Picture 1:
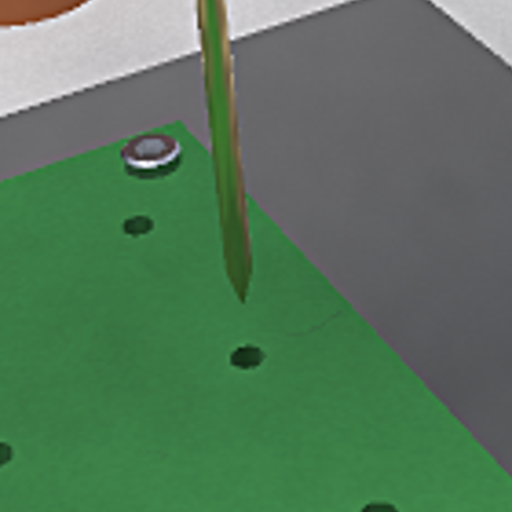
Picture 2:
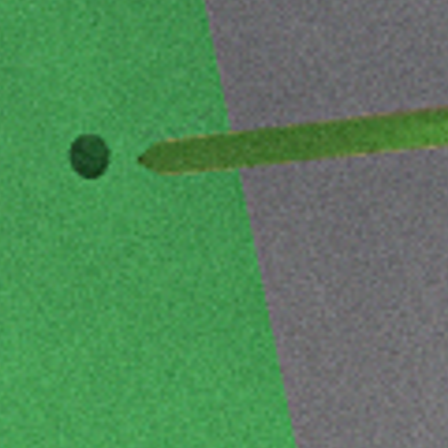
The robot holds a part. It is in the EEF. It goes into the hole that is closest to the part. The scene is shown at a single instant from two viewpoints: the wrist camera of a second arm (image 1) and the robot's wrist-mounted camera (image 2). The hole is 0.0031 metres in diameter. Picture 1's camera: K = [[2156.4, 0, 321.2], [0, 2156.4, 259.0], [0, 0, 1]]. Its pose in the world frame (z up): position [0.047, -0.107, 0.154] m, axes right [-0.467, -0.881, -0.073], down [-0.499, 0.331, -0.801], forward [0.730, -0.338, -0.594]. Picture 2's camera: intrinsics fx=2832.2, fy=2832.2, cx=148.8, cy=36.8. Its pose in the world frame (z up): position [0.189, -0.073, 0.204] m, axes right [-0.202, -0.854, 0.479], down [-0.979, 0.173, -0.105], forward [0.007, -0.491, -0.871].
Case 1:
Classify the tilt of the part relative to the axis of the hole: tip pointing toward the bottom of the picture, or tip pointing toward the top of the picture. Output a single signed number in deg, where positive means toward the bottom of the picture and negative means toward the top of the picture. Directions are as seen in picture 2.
-1
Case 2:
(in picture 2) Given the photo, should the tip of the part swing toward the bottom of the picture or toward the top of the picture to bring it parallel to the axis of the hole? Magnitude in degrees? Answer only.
1° down
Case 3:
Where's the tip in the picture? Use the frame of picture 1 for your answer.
x=242, y=301
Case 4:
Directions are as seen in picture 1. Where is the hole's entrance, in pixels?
x=247, y=357
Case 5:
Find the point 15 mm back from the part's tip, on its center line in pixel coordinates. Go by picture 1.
x=227, y=156
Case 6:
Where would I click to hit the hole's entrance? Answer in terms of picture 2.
x=89, y=156
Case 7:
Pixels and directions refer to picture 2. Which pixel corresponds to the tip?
x=137, y=160
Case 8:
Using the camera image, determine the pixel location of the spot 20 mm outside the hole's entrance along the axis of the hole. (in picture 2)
x=241, y=133
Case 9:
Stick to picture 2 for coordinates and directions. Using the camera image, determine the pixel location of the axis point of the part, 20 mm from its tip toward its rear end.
x=302, y=142
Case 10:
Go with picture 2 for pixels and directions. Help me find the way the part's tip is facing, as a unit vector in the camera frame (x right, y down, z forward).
[-0.49, 0.09, 0.87]
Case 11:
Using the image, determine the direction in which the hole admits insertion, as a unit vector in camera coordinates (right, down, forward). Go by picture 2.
[-0.48, 0.11, 0.87]
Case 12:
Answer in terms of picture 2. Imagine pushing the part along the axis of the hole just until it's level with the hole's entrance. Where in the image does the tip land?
x=90, y=167
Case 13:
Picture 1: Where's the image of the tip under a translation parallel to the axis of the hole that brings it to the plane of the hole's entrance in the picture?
x=249, y=362
